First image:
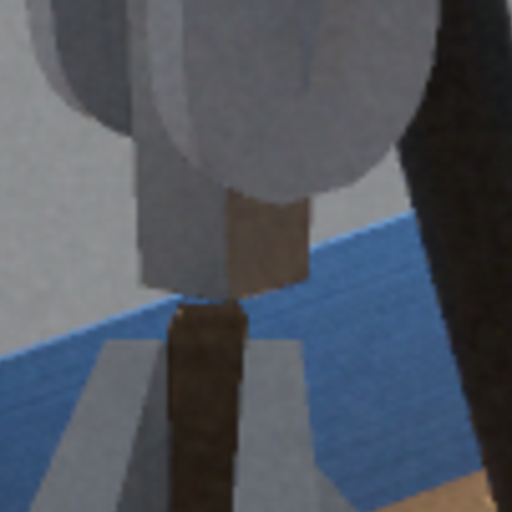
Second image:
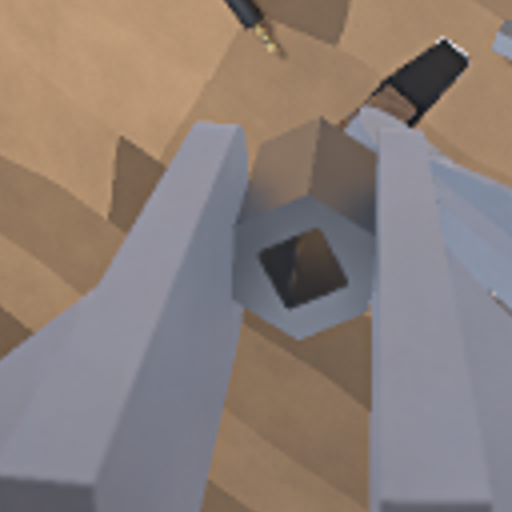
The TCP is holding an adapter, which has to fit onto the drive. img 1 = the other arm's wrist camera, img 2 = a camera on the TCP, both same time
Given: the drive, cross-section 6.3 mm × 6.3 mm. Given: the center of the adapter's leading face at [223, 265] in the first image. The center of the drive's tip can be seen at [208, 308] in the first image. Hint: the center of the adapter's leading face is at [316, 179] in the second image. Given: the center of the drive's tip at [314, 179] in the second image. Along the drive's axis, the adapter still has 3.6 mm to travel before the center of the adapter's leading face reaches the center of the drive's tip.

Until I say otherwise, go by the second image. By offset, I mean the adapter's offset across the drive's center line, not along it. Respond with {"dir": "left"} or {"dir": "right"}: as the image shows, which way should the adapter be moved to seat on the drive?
{"dir": "left"}
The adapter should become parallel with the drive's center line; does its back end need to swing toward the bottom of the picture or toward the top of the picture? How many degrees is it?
Up, 9°
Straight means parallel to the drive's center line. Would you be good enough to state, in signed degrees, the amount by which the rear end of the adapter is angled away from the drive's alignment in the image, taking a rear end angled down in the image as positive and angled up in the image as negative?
+9°
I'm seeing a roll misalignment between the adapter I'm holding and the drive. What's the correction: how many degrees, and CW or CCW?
26° CCW
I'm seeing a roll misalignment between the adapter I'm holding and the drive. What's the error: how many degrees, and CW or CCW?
26° CW
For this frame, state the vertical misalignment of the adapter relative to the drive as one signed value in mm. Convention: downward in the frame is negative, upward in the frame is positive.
+1 mm
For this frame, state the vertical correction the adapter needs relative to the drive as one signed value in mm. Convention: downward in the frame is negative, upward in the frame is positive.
-1 mm
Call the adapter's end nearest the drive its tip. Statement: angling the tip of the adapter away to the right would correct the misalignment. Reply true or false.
true
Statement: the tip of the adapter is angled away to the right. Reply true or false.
false
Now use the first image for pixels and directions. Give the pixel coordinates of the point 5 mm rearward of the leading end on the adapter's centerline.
[221, 207]
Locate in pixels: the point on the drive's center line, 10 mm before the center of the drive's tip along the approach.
[207, 185]
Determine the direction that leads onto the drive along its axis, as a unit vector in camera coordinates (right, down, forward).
[0.00, 0.98, 0.20]
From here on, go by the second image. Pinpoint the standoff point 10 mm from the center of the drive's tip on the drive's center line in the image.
[293, 197]
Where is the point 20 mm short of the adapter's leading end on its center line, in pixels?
[305, 251]
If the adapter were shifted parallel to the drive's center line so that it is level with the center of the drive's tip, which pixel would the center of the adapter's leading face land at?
[323, 173]
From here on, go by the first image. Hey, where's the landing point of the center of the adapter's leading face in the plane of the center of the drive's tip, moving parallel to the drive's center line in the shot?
[223, 309]
